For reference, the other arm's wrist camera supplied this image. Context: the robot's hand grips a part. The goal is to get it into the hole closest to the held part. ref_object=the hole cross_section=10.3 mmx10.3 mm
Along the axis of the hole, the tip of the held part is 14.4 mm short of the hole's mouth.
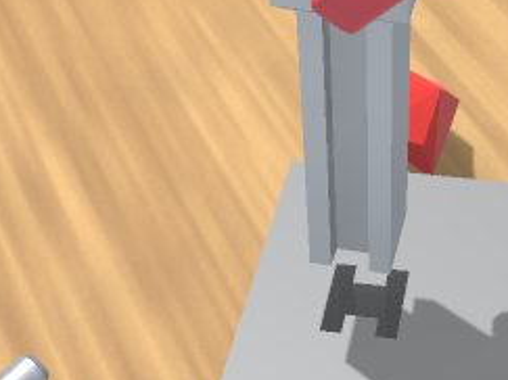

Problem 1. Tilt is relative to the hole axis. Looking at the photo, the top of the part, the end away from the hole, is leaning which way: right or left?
right
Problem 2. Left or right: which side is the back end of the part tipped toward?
Right
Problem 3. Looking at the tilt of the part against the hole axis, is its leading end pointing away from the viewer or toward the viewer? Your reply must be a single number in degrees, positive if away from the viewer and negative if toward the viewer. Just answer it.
-5
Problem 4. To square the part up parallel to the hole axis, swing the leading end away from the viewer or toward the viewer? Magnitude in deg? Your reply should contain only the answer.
Away, 5 degrees
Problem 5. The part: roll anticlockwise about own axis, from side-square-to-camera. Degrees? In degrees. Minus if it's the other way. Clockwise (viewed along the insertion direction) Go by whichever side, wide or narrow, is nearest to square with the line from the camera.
-14
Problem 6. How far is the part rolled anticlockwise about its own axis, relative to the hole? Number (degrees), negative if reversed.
-2
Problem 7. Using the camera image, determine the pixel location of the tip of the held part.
[359, 236]
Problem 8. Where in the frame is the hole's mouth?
[365, 300]
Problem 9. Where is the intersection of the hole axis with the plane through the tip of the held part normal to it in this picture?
[359, 236]
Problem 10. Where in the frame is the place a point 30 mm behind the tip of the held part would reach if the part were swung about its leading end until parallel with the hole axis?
[344, 71]
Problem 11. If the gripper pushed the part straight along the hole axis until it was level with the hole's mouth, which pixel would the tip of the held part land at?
[365, 300]
